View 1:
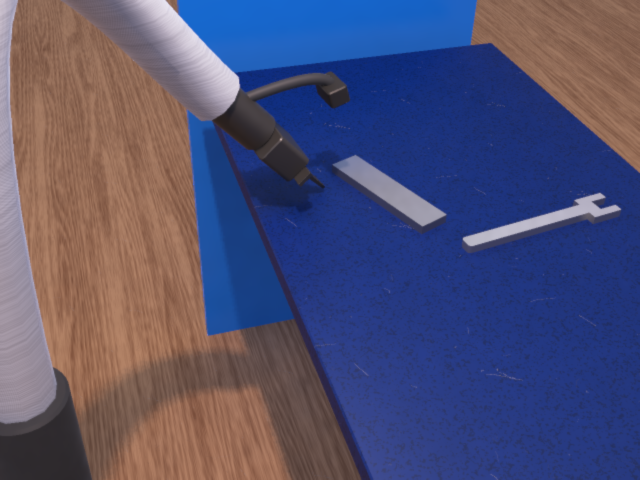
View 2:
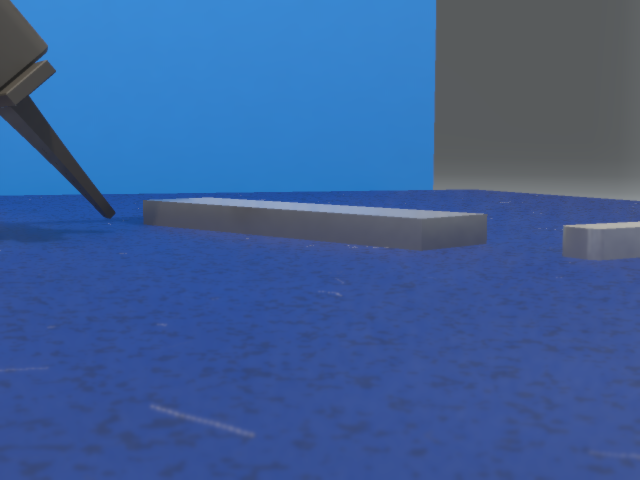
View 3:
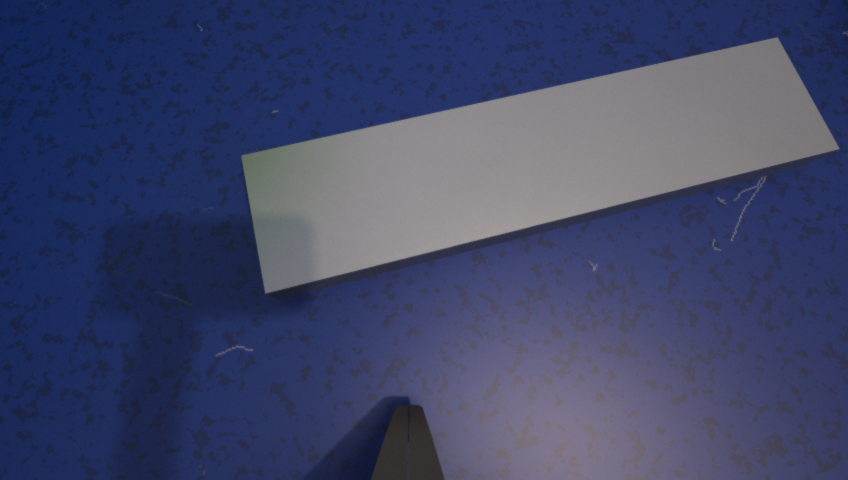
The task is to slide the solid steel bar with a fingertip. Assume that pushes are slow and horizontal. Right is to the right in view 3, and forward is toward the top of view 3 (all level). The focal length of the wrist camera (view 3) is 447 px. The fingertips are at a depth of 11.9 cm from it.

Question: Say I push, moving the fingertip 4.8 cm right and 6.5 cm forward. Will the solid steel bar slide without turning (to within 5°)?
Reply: Yes.

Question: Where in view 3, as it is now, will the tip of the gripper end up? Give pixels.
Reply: (566, 184)
